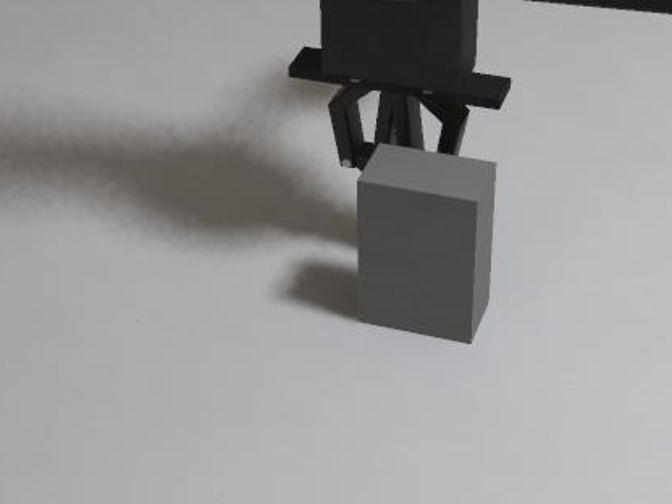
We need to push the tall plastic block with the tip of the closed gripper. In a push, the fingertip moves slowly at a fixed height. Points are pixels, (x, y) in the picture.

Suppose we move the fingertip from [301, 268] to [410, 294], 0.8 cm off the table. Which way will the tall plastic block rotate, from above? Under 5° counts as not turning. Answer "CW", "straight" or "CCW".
straight
